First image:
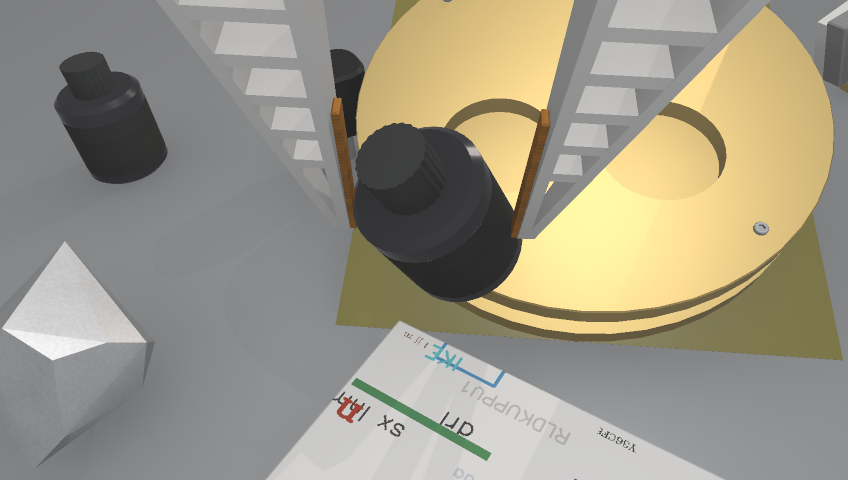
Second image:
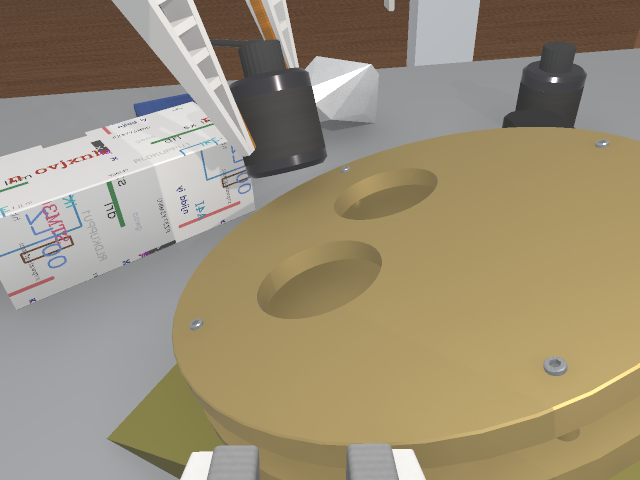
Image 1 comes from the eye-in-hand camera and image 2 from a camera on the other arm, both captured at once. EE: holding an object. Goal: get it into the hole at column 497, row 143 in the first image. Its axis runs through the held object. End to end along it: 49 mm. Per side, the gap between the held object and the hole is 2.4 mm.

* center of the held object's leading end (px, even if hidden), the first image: (465, 247)
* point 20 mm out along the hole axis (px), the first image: (497, 102)
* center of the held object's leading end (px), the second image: (288, 169)
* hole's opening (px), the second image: (384, 192)
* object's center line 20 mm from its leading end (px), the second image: (276, 120)
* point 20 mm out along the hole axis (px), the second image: (369, 140)
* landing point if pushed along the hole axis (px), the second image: (296, 191)
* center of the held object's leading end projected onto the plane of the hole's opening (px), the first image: (467, 263)
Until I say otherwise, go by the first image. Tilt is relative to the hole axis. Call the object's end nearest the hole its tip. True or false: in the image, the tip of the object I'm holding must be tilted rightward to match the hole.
False
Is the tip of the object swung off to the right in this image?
Yes.
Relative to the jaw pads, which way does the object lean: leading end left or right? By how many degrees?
23° right
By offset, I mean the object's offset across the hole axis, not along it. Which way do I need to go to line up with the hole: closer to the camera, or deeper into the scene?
Deeper into the scene.
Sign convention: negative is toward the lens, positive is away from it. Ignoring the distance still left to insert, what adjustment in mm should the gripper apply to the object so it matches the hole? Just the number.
41.9
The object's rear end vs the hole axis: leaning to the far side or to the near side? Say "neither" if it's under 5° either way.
neither
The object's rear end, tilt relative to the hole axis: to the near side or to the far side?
near side
